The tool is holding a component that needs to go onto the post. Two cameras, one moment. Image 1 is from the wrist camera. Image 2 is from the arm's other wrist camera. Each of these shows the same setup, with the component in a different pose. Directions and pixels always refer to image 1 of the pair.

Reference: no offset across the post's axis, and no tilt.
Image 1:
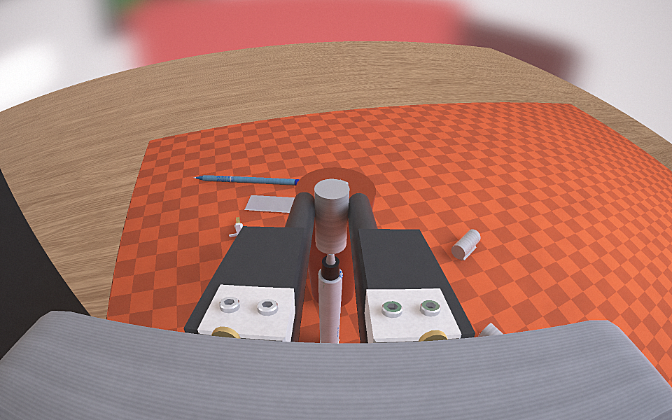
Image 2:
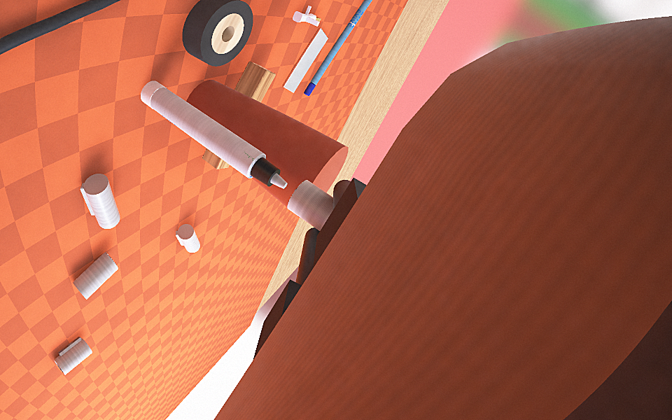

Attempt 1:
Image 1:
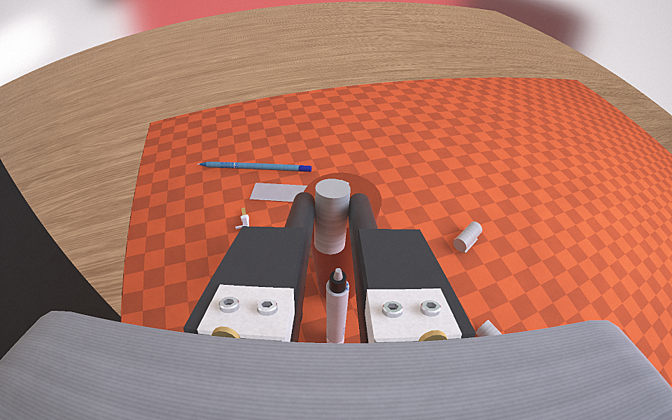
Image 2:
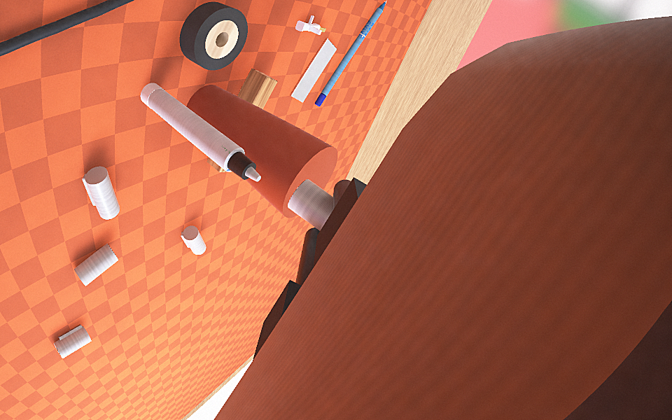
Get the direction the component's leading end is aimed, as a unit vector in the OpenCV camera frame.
[-0.06, 0.79, 0.61]
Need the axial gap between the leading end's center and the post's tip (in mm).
18.9

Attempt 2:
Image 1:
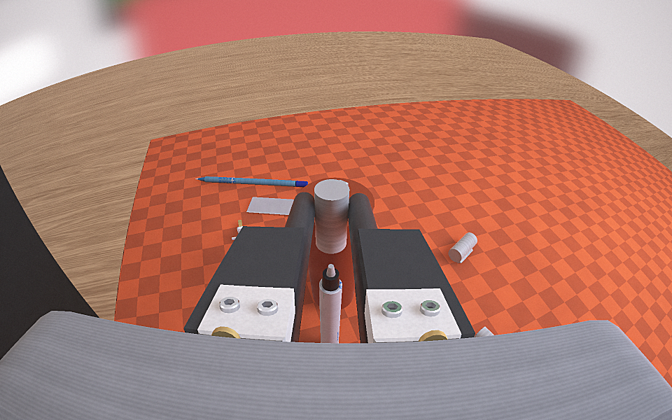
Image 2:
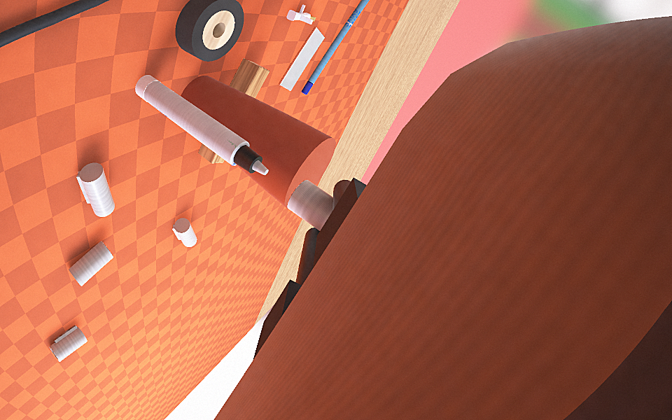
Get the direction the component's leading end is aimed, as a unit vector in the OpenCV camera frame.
[-0.02, 0.76, 0.65]
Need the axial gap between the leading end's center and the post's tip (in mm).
17.8

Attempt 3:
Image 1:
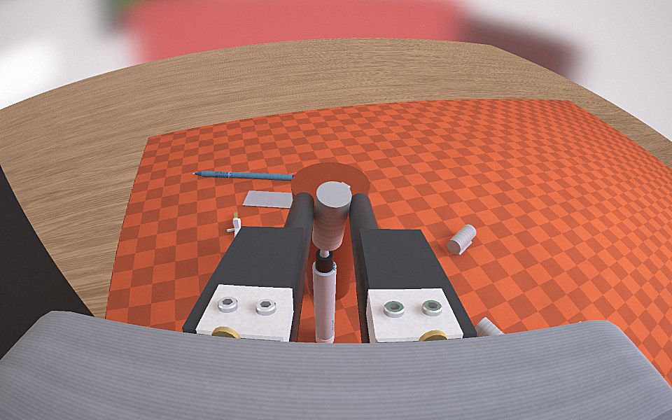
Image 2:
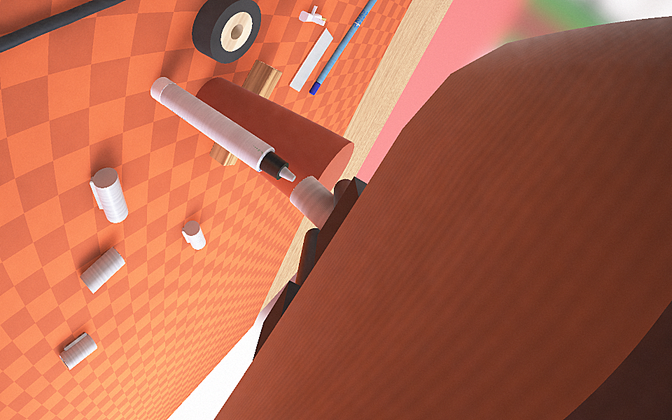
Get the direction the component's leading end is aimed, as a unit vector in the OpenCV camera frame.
[-0.11, 0.65, 0.75]
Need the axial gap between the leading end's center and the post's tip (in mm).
5.9

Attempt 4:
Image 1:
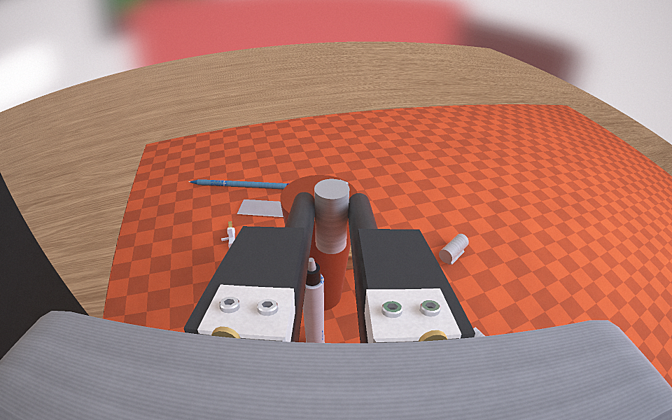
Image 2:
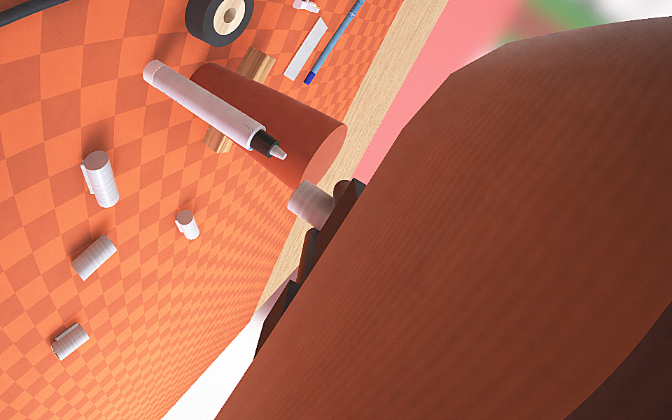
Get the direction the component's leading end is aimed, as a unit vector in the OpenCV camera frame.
[-0.02, 0.78, 0.62]
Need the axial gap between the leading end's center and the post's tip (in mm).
14.0
